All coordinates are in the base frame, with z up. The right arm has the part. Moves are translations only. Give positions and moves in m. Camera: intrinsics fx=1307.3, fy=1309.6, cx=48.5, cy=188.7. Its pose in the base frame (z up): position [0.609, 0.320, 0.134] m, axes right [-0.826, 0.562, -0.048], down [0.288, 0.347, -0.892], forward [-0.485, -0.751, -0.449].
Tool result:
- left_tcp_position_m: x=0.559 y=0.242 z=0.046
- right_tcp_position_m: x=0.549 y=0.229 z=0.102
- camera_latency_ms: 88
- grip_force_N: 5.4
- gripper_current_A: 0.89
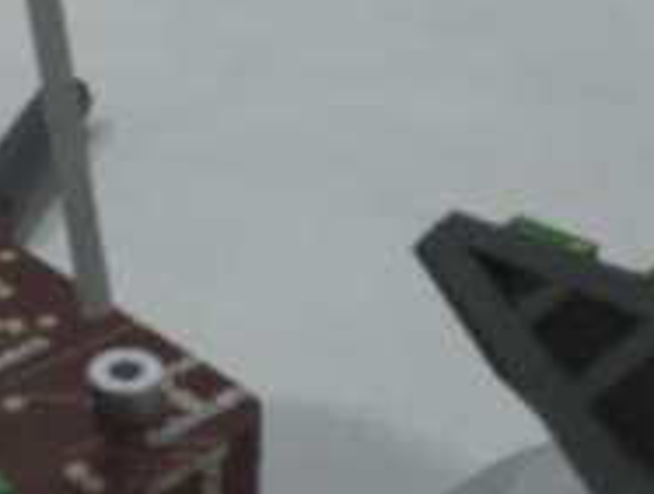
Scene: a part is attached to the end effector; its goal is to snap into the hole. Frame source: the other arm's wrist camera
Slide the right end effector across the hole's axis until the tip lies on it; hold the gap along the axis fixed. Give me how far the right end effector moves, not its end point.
x=-0.003 y=0.000 z=0.000
